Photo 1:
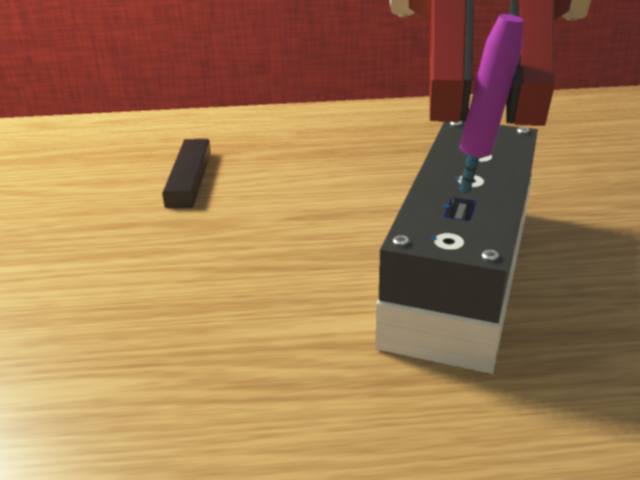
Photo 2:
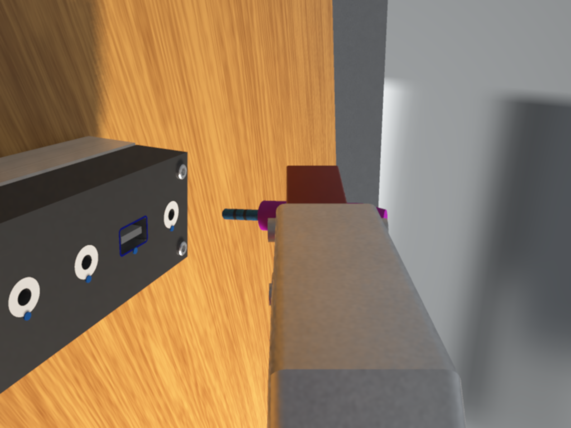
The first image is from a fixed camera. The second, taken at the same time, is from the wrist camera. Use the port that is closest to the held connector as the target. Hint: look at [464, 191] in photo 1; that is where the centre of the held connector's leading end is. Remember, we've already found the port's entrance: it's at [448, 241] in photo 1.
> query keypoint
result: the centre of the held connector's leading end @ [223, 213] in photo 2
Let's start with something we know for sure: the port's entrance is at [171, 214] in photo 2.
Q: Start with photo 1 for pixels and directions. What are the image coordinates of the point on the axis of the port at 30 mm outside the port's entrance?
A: [456, 155]
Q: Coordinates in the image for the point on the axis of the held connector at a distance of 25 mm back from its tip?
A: [485, 114]
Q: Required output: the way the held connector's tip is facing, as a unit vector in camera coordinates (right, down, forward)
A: [-0.12, 0.82, 0.56]
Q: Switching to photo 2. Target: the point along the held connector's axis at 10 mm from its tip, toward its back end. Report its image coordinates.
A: [251, 214]
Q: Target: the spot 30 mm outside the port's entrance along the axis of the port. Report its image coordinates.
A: [254, 230]
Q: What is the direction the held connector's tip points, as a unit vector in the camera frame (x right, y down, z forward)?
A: [-0.93, -0.03, 0.36]
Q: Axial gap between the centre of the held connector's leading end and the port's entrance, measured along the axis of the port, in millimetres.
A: 18.9 mm
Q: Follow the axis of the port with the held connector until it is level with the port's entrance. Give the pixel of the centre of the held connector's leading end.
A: [172, 204]
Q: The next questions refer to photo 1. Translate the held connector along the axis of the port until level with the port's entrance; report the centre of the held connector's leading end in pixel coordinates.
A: [459, 244]
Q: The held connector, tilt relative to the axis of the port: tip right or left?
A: Left
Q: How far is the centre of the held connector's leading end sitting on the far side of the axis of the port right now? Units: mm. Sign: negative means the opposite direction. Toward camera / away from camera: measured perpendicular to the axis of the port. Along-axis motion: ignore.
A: -1.0
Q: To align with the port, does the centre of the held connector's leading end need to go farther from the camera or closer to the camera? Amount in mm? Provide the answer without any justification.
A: 1.0 mm farther
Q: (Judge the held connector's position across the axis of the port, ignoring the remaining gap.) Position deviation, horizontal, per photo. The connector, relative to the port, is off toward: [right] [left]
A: Right
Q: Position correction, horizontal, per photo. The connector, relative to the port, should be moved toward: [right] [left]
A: Left
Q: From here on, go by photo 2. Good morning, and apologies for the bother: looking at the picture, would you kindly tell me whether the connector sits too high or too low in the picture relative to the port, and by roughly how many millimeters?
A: Too high, by 3.3 mm
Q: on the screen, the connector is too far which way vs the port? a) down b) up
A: b
